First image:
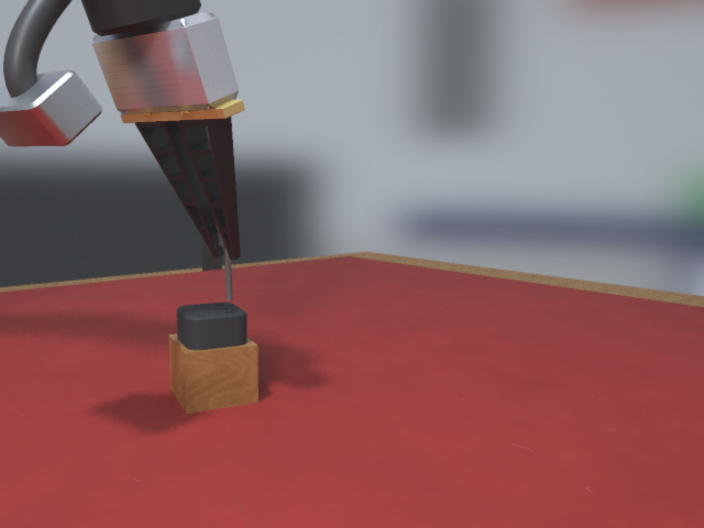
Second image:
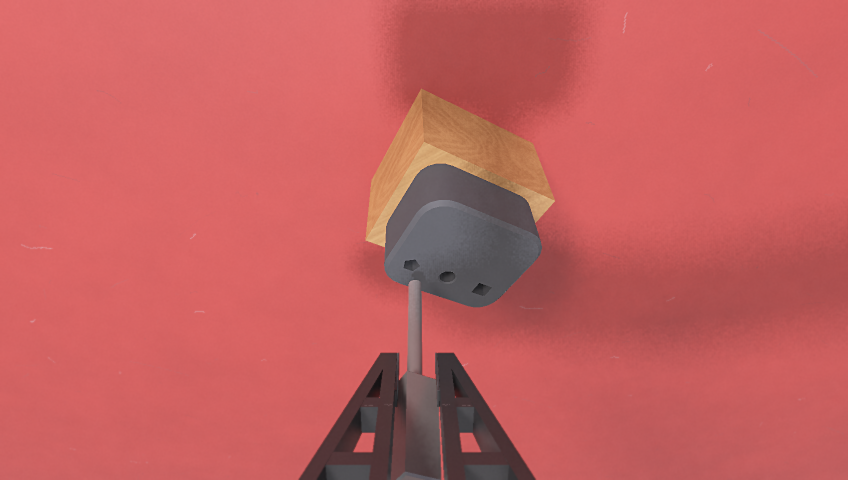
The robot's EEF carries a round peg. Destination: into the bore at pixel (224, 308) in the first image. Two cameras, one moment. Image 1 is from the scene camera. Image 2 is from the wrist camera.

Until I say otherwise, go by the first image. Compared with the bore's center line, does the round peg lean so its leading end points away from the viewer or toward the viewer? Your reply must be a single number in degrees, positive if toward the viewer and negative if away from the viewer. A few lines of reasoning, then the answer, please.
If it were straight, the round peg would be seen about 79° from end-on
It's seen about 76° from end-on
Its rear end leans 79 - 76 = 3° toward the viewer, so its leading end points away from the viewer
Answer: -3
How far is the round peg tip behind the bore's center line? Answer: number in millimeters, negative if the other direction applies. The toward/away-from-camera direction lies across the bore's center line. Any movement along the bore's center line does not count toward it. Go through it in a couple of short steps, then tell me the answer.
The first image: leading end at (229, 300), bore at (224, 308)
The second image: leading end at (415, 284), bore at (447, 277)
Let g be the gap along the axis, d the offset away from the first image's camera, and s the offset to the right in the first image
s ≈ 3.5 mm
In the first image it looks 5.2 mm out along the axis: 0.98 g + 0.2 d = 5.2
In the second image it looks -10.6 mm across the axis (right is positive): 0.66 d - 0.75 s = -10.6
Solving: g = 7.8 mm, d = -12.1 mm
Answer: -12.1
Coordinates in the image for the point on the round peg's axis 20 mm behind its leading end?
(228, 270)
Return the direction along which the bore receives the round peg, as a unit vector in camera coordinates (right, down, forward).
[-0.01, 0.99, 0.14]
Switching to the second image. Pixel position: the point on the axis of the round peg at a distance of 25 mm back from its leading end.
(414, 347)
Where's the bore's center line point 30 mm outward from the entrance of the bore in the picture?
(454, 352)
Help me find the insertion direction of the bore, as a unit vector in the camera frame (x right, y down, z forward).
[-0.02, -0.67, 0.74]
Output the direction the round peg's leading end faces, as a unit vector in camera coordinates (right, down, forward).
[0.00, -0.64, 0.77]
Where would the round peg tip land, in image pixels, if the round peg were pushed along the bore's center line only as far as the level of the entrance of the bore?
(414, 266)
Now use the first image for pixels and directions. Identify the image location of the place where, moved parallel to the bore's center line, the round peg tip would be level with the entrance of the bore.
(229, 311)
